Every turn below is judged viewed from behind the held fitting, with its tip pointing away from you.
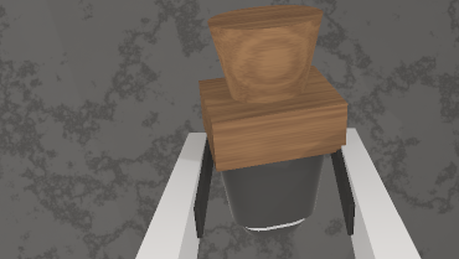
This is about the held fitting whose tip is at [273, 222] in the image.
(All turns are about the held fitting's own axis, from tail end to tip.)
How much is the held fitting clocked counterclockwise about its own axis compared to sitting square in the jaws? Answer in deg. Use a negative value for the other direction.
13.7

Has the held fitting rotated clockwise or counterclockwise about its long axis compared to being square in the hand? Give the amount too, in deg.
counterclockwise, 13.7 degrees
